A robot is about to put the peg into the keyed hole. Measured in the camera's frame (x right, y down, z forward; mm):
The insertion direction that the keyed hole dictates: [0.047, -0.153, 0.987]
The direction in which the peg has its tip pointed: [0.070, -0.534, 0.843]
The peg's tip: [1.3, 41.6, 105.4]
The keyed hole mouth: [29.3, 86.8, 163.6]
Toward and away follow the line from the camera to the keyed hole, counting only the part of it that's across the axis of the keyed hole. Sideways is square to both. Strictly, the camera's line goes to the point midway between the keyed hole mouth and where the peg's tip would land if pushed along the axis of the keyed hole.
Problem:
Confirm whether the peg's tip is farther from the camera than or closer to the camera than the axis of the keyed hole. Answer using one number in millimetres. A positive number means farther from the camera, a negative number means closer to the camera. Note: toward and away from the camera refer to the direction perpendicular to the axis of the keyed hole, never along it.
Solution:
-56.1
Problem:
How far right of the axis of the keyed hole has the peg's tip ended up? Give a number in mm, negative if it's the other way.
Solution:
-19.4
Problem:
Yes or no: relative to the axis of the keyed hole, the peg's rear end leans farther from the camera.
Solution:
yes
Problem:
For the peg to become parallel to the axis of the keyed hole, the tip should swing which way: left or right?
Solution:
left
